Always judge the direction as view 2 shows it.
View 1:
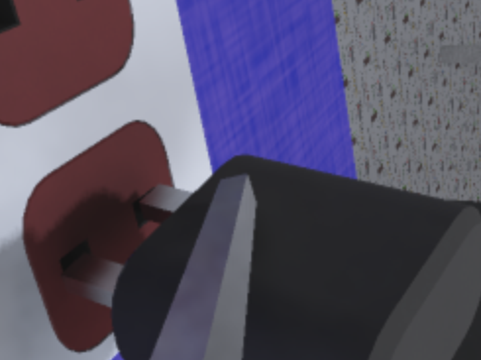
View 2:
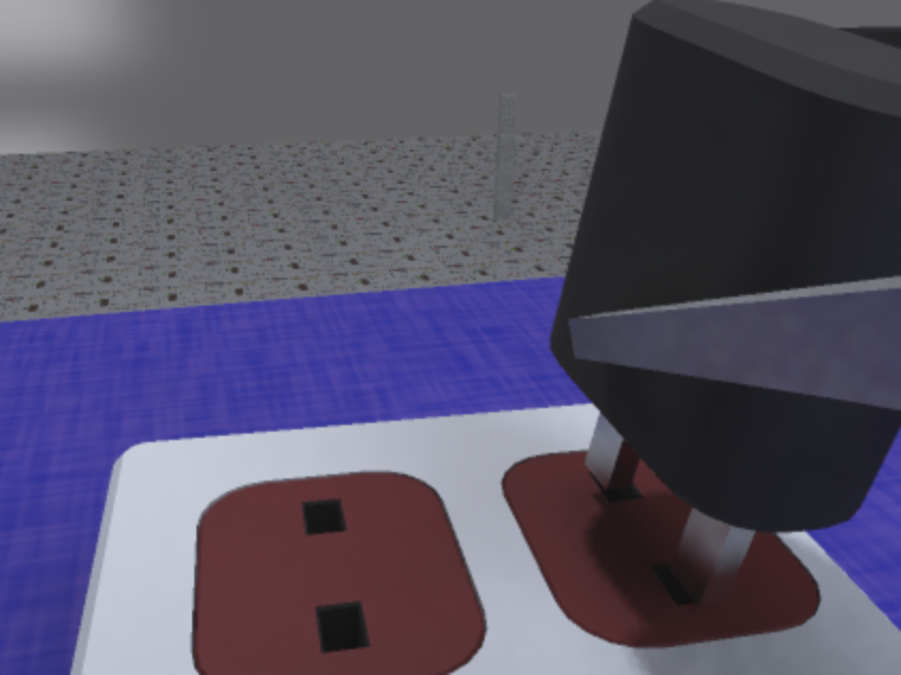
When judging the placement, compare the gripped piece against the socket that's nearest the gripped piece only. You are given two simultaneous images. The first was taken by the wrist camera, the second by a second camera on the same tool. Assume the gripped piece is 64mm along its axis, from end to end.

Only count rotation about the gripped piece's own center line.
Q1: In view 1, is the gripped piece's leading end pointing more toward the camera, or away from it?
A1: Away
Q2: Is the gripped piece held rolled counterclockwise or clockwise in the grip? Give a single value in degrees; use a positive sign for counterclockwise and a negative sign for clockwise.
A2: +5
